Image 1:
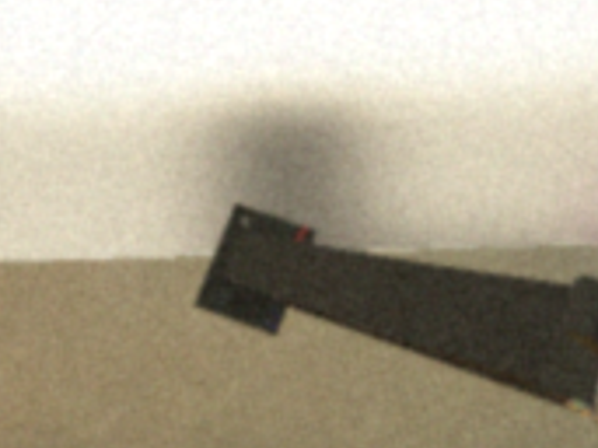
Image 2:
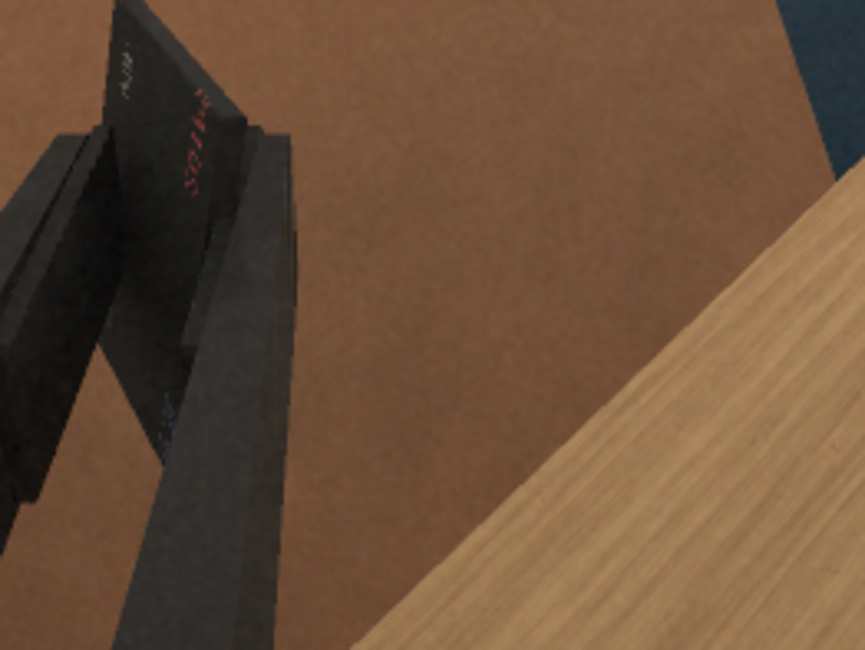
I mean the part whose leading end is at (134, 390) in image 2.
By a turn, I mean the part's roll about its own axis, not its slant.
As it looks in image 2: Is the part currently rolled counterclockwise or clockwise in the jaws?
counterclockwise
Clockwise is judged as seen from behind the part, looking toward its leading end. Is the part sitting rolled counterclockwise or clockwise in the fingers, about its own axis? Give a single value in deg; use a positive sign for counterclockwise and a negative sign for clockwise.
+31.9
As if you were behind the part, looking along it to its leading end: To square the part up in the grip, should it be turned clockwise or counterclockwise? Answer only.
clockwise
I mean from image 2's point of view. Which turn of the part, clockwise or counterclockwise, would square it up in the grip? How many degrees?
clockwise, 31.9°
